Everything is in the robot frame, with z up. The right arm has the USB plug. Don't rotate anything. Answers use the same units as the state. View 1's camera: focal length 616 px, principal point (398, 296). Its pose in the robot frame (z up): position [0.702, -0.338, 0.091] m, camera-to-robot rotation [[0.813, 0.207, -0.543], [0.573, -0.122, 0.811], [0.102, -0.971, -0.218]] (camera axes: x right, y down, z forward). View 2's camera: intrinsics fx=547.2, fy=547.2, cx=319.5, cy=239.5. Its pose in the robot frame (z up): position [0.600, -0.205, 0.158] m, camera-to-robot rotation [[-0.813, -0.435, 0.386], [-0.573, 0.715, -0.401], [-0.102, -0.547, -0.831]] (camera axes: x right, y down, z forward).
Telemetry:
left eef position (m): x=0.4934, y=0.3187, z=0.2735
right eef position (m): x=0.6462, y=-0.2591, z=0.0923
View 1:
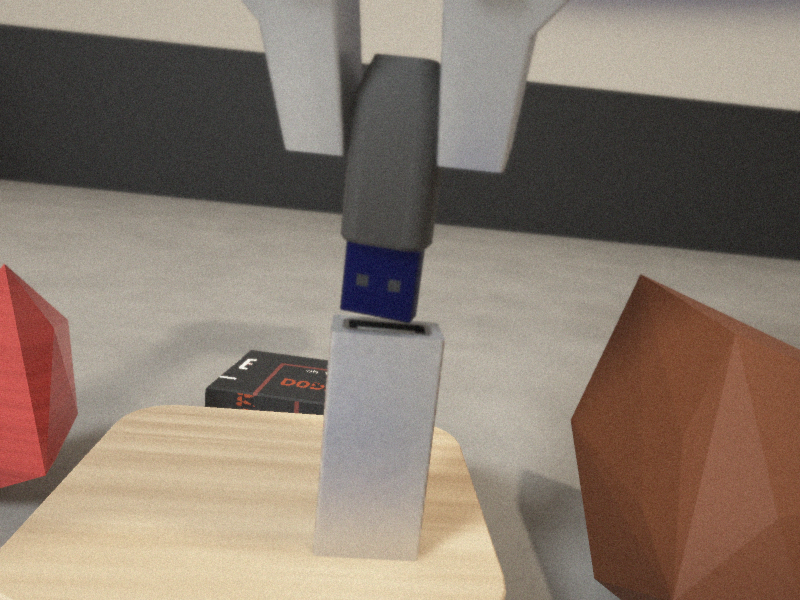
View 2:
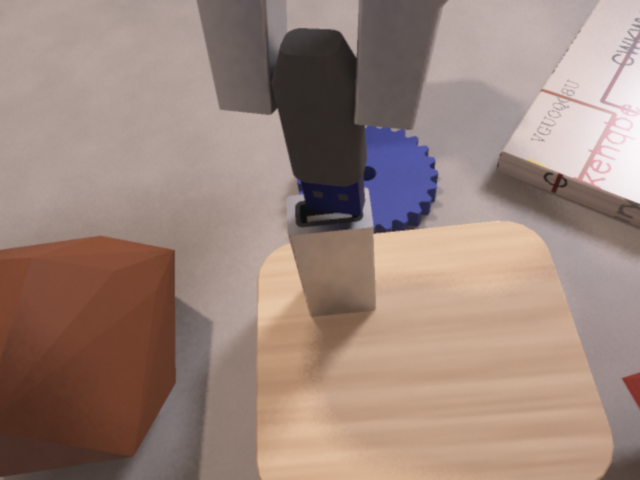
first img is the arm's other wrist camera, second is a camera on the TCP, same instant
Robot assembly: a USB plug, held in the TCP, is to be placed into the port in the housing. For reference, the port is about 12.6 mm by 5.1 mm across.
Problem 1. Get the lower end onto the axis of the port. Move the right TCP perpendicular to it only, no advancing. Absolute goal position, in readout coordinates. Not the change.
x=0.6476, y=-0.2582, z=0.0923
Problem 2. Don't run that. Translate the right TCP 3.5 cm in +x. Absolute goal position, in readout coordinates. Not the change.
x=0.6812, y=-0.2591, z=0.0923
